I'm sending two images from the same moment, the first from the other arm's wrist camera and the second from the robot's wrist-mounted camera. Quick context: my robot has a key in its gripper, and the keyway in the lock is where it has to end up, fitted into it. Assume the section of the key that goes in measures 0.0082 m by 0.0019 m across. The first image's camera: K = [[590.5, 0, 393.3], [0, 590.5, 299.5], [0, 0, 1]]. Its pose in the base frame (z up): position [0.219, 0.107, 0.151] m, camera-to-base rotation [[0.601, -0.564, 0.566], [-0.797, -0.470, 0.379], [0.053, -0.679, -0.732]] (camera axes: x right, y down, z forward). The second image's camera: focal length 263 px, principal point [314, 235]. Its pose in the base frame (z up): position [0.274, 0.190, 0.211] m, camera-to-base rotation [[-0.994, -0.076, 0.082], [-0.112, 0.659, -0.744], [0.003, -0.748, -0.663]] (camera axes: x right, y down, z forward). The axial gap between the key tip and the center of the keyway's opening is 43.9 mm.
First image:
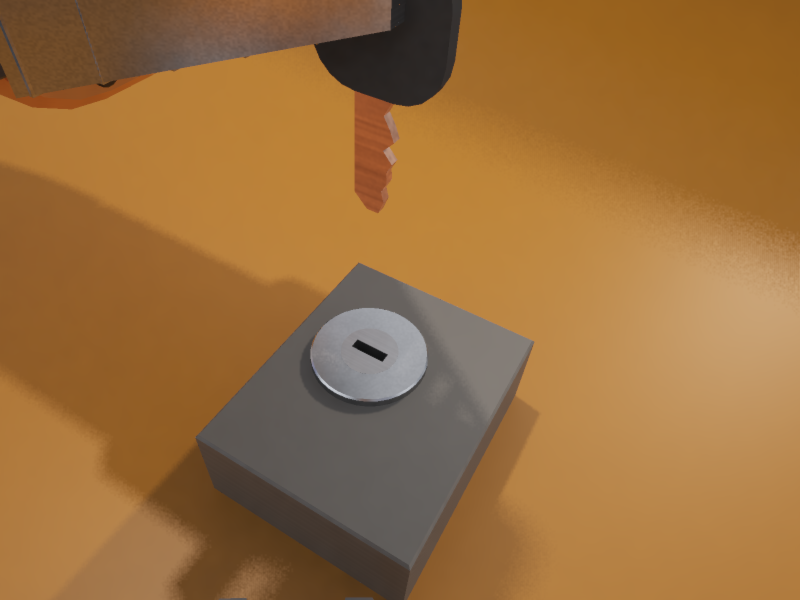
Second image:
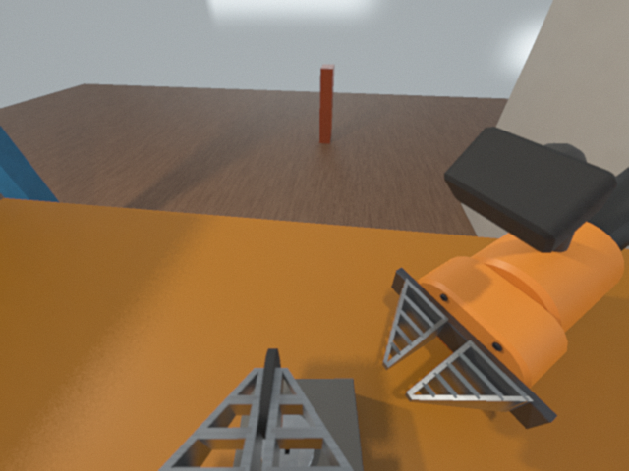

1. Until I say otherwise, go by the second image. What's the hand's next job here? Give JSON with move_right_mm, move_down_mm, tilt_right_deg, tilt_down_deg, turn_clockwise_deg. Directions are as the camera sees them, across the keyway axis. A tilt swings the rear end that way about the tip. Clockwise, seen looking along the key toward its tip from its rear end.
{"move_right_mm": 0.1, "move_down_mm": 0.0, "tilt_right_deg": 0, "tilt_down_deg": 0, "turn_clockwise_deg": 0}
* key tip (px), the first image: [375, 208]
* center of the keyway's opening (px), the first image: [369, 350]
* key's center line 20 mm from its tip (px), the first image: [378, 112]
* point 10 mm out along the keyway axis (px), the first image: [370, 324]
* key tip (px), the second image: [280, 420]
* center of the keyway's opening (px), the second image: [287, 444]
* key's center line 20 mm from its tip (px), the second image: [276, 406]
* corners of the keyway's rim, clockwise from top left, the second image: [285, 433], [290, 433], [289, 454], [284, 454]
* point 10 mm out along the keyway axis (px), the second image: [286, 439]
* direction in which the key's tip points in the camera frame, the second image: [0.00, 0.75, 0.67]
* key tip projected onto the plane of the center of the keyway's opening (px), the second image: [287, 444]
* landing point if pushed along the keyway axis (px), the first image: [369, 350]
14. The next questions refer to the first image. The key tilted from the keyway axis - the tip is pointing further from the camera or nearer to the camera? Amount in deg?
0 degrees
